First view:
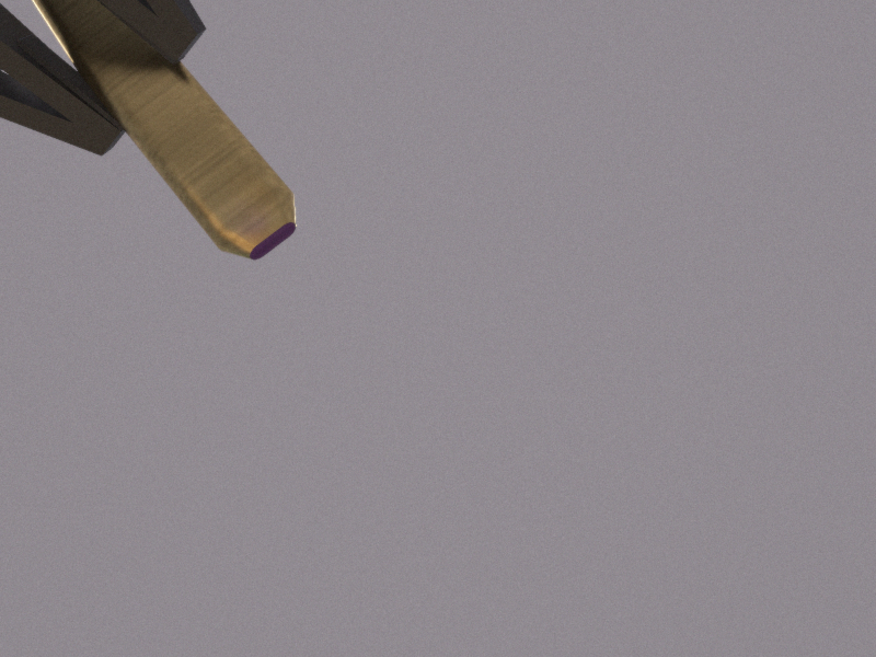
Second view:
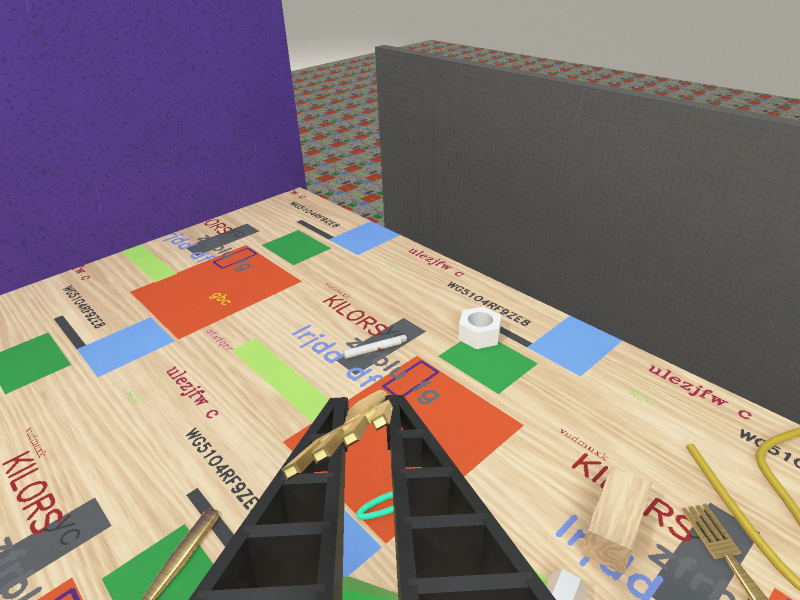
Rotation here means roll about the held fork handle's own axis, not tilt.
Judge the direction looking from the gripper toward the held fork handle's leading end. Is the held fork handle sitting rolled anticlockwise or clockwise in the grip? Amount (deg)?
26° anticlockwise

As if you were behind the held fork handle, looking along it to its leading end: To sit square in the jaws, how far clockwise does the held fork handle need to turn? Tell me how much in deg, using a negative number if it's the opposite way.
26

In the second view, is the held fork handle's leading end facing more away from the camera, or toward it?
Away
